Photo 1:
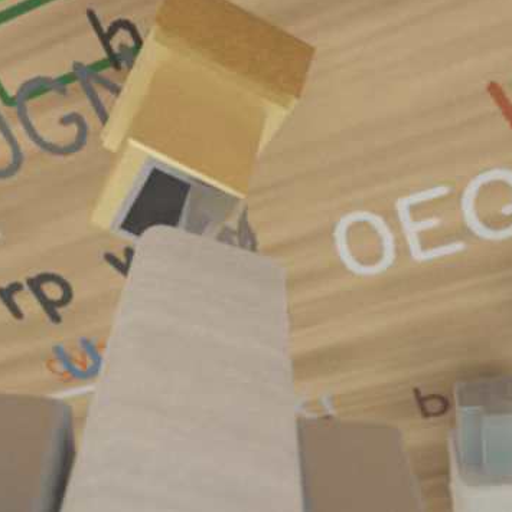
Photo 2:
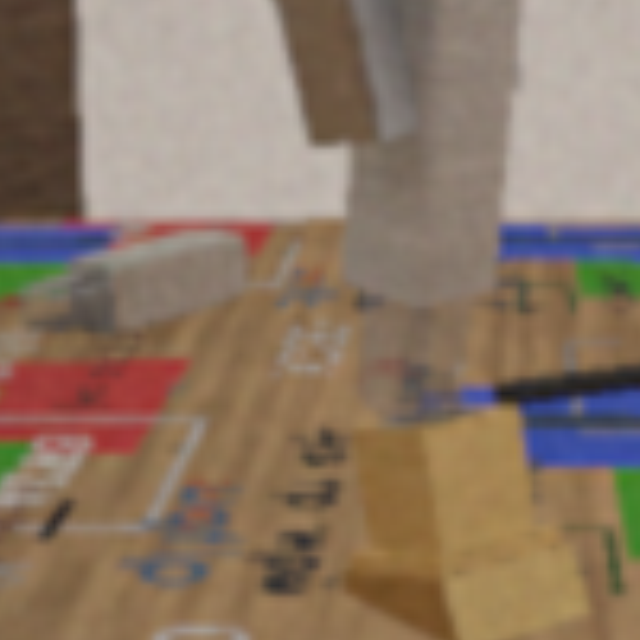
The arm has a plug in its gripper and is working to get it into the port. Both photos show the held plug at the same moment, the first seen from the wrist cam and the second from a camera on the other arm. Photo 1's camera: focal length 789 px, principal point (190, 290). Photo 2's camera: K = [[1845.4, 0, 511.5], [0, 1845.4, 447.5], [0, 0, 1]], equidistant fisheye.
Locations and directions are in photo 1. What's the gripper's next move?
Tilt the plug's tail end 4° left and 21° farther from the camera, pivoting on its leading end. Turn it 9° clockwise, as seen from its tail end. Shift the plug 5.6 mm left and 1.3 mm farther from the camera. Then push it straight in.
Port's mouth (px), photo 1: (161, 210)
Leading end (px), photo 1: (204, 232)
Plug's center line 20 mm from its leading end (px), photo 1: (194, 324)
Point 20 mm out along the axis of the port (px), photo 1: (116, 341)
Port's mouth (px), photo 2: (433, 415)
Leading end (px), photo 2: (408, 403)
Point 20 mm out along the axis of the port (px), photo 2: (409, 257)
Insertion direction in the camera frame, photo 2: [0.15, 0.98, 0.12]
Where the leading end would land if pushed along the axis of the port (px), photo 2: (411, 423)
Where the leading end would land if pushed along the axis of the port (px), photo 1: (208, 217)
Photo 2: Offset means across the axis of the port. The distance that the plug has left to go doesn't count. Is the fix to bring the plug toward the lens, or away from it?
Away from the lens, 5.0 mm.
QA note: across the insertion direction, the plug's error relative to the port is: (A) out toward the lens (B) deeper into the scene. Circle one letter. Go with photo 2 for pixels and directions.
A
